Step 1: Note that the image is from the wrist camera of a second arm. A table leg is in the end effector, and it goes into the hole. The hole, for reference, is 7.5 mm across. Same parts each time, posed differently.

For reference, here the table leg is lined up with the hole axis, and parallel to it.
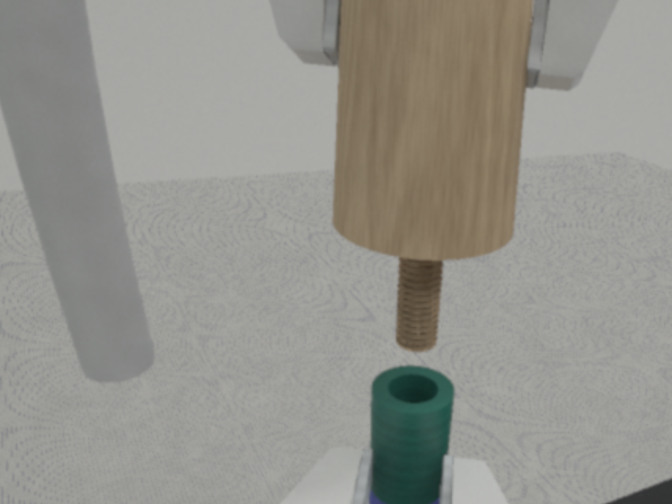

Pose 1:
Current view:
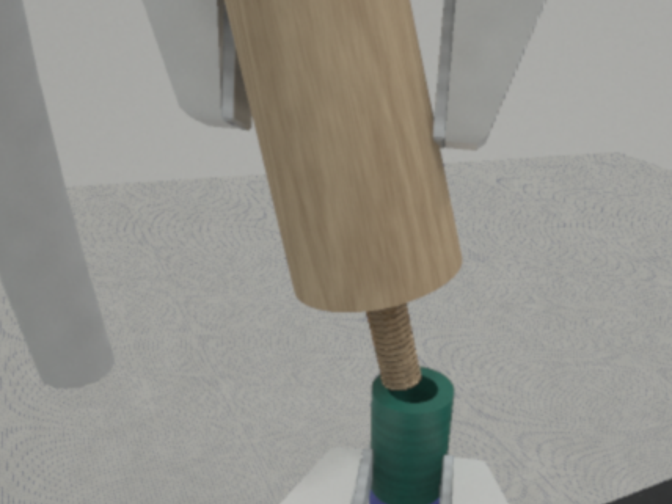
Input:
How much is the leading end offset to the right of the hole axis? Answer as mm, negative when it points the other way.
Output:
-2

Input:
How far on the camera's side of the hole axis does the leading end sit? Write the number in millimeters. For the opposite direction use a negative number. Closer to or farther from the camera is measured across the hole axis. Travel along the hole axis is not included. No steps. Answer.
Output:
-1

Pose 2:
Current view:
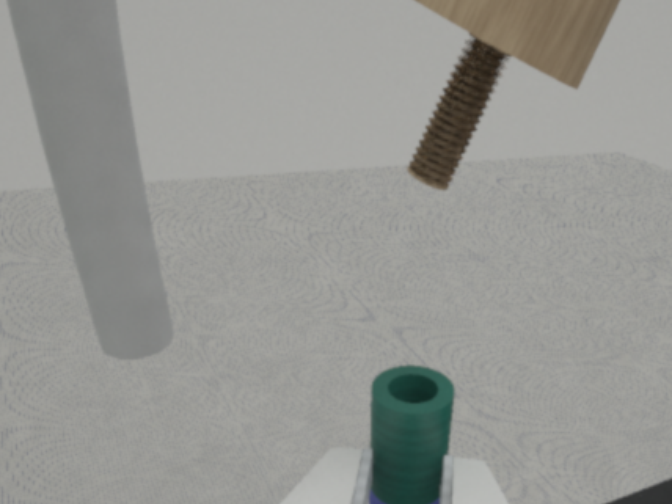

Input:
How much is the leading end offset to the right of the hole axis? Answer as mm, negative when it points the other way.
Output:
0

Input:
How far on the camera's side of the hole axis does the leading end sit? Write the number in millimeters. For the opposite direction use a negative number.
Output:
-4

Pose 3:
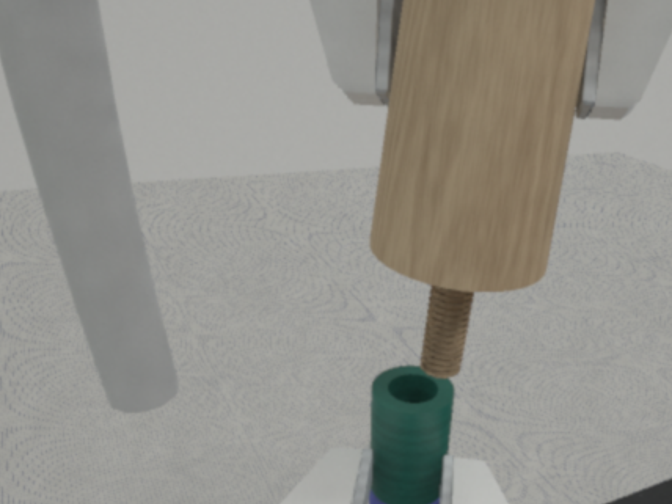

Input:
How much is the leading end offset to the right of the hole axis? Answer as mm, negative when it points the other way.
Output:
+4

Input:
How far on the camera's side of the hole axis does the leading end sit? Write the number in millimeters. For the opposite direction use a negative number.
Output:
+1

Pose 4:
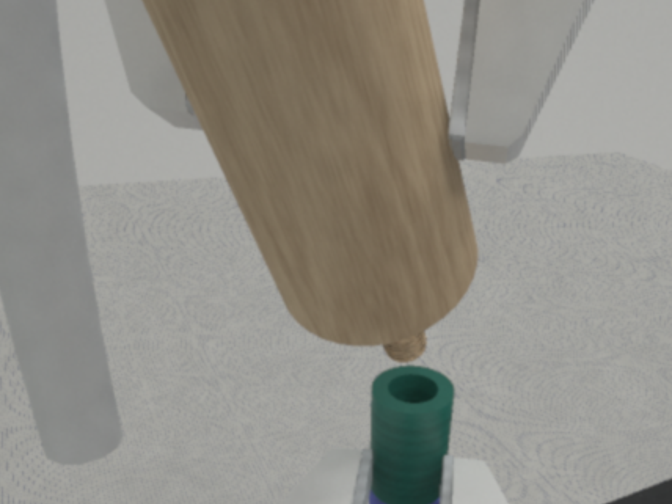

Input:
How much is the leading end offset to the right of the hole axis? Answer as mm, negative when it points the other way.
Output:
-1

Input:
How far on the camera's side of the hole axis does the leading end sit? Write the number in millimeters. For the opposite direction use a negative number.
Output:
+3

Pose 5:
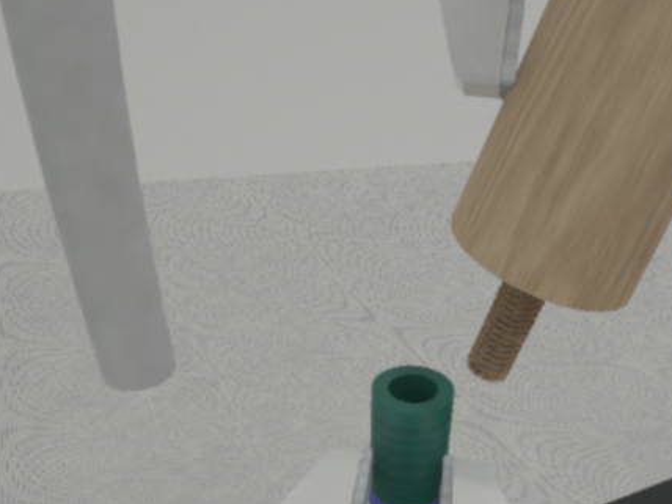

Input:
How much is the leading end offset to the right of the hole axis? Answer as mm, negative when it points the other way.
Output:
+10

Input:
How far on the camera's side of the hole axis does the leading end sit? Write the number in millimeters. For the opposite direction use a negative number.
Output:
+7

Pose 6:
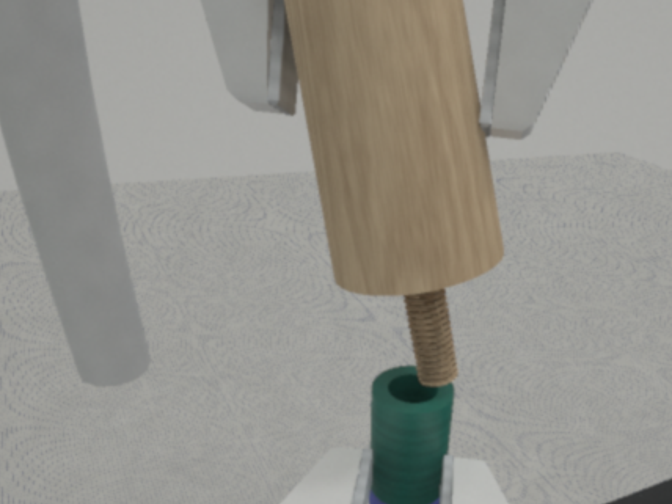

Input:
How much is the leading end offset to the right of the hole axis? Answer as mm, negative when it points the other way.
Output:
+4

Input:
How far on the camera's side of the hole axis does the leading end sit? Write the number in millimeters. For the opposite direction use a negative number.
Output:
0

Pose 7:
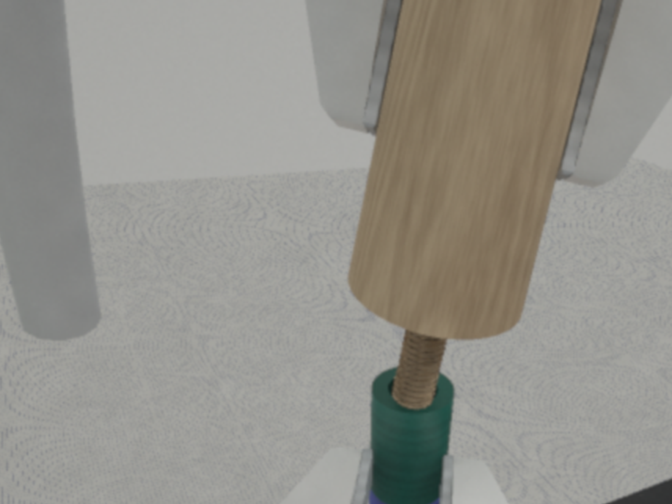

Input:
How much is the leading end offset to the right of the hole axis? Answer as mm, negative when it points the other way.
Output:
0

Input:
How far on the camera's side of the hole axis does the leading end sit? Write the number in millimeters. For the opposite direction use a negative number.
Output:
+3
